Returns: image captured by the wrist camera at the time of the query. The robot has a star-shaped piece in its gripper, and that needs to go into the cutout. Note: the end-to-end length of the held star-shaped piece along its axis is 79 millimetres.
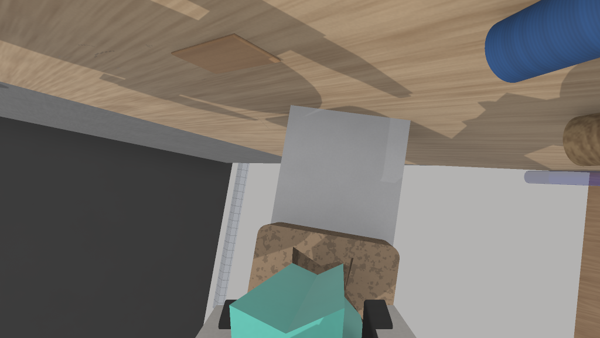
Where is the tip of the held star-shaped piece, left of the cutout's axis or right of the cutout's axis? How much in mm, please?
Right, 1.1 mm
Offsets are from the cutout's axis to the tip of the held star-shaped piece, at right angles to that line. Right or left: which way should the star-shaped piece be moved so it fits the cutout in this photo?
left
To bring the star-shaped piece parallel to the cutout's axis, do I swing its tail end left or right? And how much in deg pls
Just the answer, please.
Left, 1 degree
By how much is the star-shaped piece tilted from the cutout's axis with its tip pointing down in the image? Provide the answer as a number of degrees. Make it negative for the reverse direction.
3
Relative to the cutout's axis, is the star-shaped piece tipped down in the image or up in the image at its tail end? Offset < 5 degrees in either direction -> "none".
none
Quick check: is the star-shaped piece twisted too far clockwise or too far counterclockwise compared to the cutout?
counterclockwise
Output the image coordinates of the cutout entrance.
(316, 294)
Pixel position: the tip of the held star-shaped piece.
(317, 300)
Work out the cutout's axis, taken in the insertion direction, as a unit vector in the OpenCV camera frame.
[0.12, 0.10, 0.99]
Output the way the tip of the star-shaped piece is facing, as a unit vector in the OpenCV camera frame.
[0.11, 0.16, 0.98]
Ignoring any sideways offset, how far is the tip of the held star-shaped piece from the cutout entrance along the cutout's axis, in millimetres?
Hard to tell when looking along the axis: roughly 0 to 11 mm. A look from the side would help.
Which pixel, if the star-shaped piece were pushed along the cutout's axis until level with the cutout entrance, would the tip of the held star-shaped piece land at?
(319, 295)
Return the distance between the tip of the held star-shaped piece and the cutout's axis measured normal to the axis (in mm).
1.1 mm
